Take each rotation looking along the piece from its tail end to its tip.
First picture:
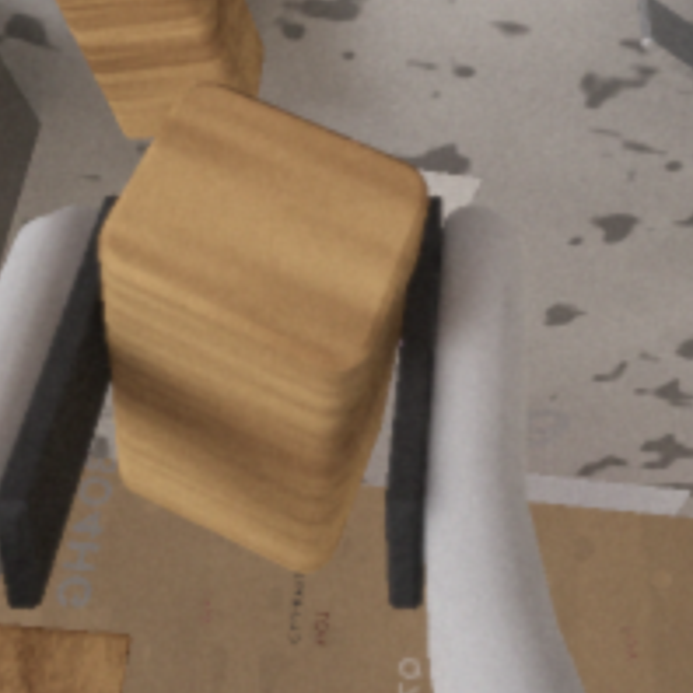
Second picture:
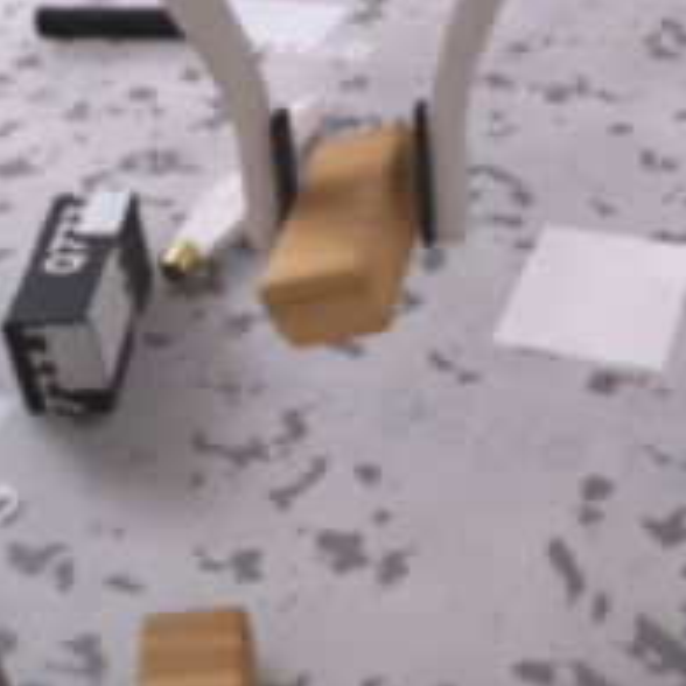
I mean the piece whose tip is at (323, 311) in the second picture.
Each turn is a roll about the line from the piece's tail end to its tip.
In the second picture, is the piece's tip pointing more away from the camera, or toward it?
Toward
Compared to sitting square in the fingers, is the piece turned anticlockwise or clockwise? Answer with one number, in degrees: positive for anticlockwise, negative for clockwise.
-18.7
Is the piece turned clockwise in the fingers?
Yes
